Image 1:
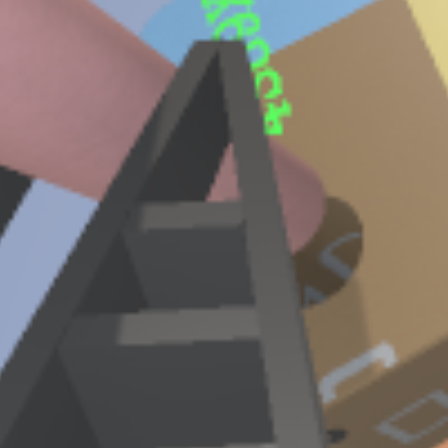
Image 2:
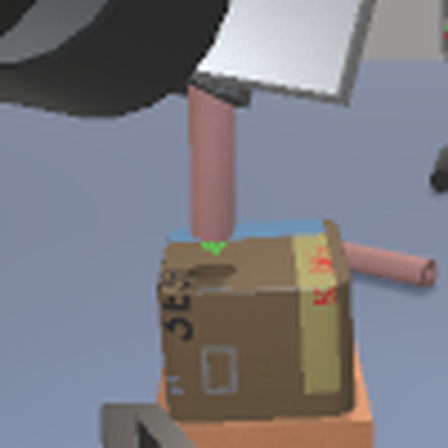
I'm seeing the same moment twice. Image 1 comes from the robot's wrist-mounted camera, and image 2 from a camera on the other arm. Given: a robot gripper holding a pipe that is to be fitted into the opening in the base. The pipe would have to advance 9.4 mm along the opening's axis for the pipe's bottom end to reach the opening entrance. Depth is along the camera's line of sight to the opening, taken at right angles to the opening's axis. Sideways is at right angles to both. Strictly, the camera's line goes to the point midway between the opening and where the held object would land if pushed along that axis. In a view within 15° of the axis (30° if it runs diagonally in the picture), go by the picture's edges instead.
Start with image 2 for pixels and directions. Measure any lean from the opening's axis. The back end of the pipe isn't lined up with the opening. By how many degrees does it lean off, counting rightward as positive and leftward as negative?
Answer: +3°
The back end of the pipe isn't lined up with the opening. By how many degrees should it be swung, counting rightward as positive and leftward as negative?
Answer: -3°
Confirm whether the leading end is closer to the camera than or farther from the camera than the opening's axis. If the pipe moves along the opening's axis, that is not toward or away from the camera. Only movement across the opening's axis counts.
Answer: farther
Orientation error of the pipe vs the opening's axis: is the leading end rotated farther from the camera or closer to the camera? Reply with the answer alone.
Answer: farther
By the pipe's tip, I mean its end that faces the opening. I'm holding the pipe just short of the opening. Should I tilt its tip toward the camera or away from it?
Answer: Toward the camera.
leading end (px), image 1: [273, 207]
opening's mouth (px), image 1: [308, 250]
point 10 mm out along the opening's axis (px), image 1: [267, 220]
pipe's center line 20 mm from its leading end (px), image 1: [201, 167]
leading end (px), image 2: [212, 231]
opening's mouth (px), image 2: [211, 271]
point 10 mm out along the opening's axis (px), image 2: [208, 230]
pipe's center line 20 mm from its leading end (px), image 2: [211, 155]
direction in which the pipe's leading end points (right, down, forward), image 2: [0.04, 0.86, 0.51]
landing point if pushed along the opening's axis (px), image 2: [215, 269]
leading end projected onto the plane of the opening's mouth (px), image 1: [311, 236]
